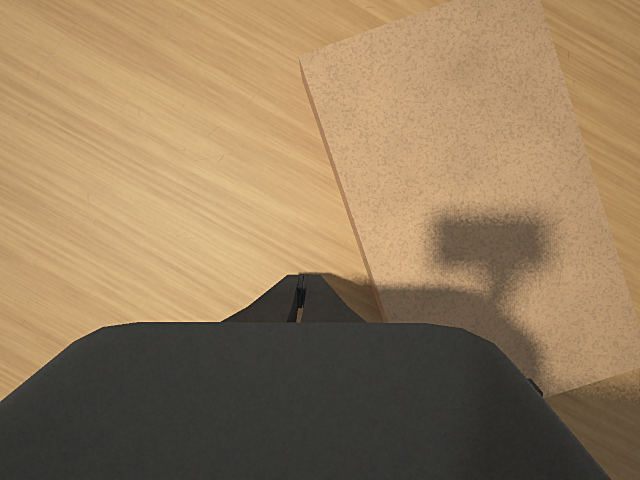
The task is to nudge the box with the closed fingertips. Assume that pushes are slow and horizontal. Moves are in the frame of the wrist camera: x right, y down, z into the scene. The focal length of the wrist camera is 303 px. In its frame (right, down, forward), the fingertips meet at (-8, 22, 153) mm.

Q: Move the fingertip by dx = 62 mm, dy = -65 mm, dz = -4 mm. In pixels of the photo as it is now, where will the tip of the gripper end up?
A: (430, 153)

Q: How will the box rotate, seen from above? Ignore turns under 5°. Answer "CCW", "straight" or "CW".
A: CW

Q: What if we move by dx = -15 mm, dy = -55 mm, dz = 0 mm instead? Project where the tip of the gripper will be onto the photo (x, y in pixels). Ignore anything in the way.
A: (274, 173)

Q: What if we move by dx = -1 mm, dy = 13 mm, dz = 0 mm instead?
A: (302, 310)
